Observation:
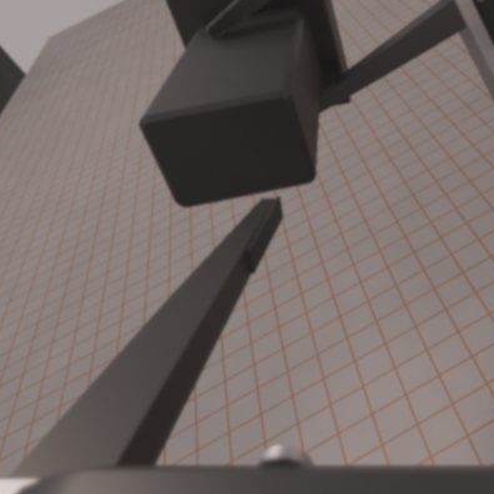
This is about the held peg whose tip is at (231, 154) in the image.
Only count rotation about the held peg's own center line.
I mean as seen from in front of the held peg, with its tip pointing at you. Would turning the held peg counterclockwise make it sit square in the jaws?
yes
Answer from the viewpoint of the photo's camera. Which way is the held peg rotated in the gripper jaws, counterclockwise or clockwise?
clockwise
